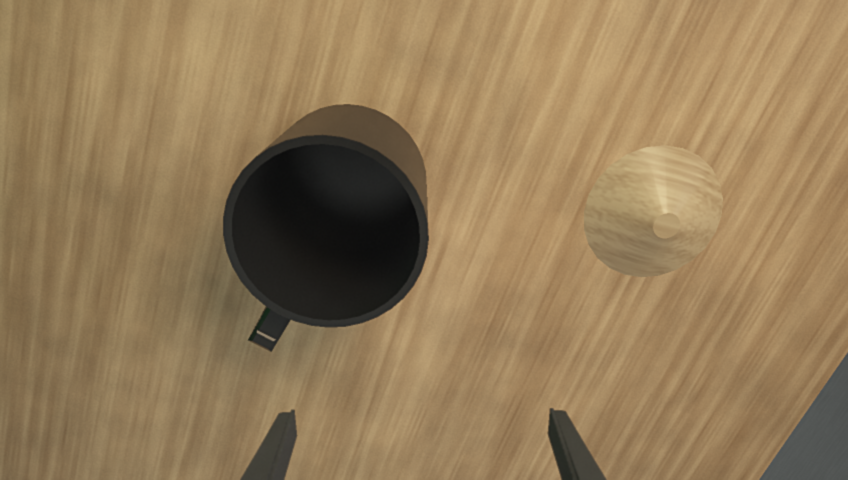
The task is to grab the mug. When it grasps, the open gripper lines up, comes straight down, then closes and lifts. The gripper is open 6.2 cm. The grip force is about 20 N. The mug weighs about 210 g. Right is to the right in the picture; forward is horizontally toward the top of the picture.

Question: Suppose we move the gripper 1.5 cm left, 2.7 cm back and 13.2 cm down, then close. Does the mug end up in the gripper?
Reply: No.

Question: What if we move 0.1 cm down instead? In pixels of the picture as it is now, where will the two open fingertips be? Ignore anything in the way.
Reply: [296, 420] and [547, 419]

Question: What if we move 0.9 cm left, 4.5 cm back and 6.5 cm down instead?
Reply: [316, 408] and [481, 407]

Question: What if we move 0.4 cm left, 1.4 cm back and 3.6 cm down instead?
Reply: [310, 385] and [509, 384]

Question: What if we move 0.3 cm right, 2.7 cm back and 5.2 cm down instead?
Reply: [341, 388] and [521, 387]
